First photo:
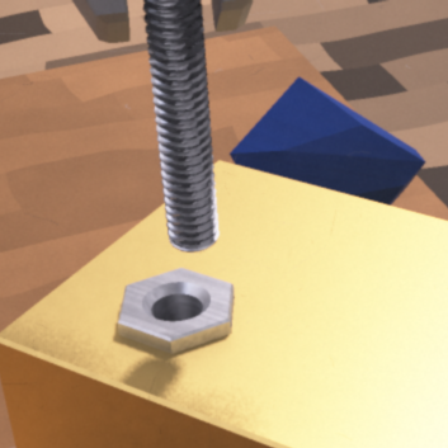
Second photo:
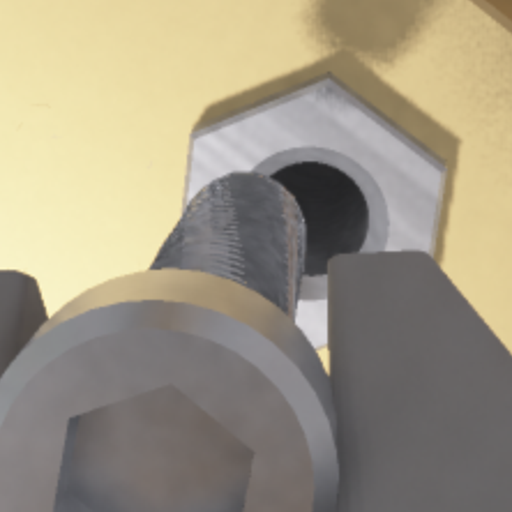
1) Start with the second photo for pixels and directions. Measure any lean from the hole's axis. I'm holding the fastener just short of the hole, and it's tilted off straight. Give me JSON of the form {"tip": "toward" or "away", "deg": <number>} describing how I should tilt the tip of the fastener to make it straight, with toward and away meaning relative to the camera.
{"tip": "toward", "deg": 6}
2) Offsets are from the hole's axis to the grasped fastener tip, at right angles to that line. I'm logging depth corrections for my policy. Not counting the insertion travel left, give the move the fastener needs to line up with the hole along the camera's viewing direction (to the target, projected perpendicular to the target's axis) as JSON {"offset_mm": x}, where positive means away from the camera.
{"offset_mm": 2.5}
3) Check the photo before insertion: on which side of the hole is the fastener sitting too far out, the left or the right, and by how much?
The left, 4.1 mm
